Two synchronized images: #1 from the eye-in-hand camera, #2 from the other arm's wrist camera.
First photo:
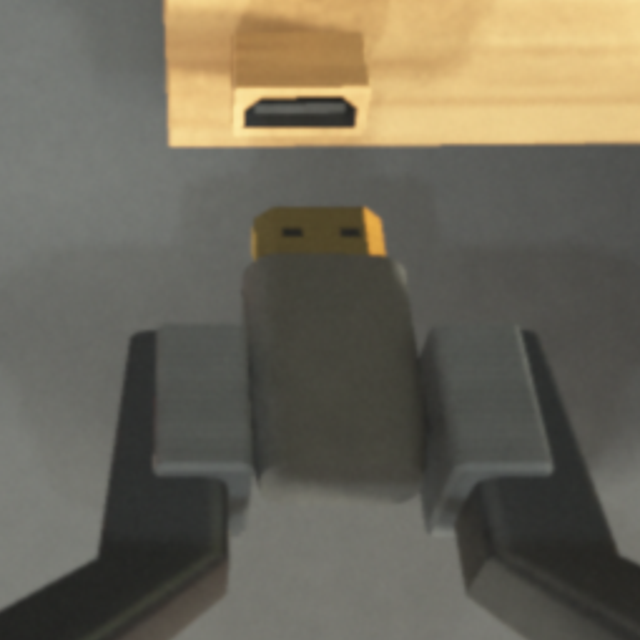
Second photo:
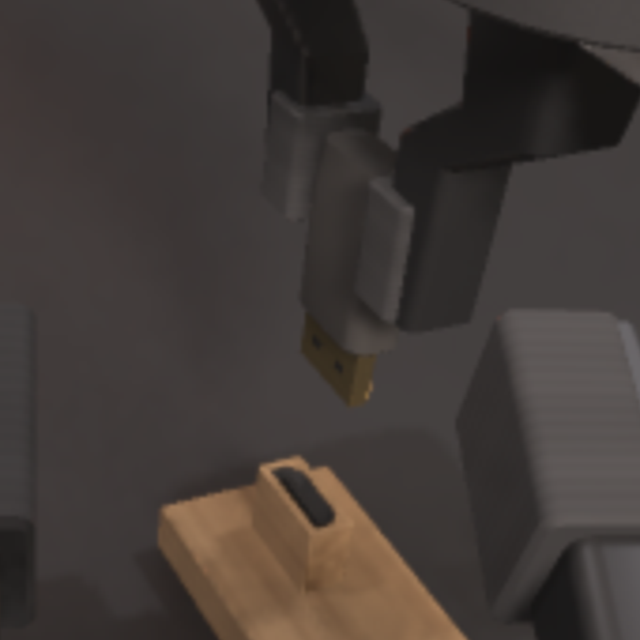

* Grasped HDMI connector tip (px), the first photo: [316, 220]
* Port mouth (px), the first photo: [300, 112]
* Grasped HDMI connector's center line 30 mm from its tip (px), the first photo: [337, 446]
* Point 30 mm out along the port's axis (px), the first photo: [317, 294]
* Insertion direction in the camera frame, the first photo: [0.01, -0.84, 0.55]
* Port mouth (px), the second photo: [305, 495]
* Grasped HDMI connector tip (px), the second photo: [337, 377]
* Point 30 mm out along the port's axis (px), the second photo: [333, 323]
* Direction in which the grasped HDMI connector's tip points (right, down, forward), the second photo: [-0.02, 0.78, 0.63]
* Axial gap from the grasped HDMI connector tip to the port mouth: 20.8 mm
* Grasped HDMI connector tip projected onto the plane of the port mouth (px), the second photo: [318, 493]
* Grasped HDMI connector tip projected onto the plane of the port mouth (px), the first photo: [304, 99]
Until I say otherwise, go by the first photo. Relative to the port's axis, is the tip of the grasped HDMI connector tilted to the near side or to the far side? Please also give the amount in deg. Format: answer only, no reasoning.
Far side, 1°
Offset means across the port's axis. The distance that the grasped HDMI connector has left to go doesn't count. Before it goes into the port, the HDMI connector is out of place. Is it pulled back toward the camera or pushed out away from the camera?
Pulled back
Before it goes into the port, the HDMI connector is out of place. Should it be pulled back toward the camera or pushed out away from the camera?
Pushed out
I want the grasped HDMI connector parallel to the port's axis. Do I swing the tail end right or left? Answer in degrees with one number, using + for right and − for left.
0
